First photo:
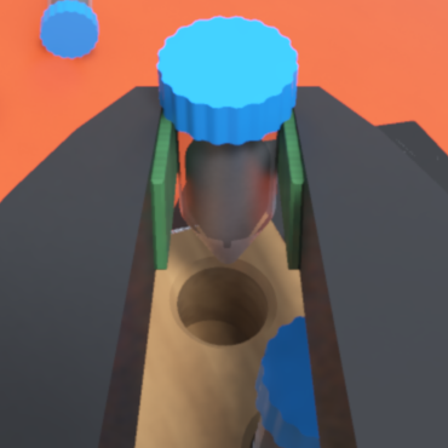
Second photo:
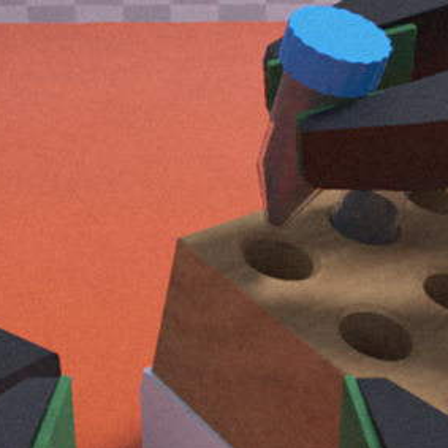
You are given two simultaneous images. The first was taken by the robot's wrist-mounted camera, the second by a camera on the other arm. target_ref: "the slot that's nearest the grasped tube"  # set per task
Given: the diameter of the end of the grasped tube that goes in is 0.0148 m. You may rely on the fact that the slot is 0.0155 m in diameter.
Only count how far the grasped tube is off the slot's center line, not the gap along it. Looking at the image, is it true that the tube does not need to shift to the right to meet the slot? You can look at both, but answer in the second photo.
No
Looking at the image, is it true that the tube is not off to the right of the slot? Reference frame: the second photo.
Yes
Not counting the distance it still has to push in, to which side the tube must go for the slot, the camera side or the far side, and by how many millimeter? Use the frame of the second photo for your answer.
To the far side, 1.9 mm.
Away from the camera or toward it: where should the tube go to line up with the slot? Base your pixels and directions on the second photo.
Away from it
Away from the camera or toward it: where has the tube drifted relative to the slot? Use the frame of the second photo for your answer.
Toward it
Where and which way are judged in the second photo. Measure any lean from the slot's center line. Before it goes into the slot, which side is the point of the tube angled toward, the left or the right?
It's angled toward the left.
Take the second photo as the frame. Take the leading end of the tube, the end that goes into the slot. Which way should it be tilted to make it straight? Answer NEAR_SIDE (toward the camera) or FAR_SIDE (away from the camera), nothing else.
NEAR_SIDE
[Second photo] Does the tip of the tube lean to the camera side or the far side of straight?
It leans to the far side, by 5.4°.
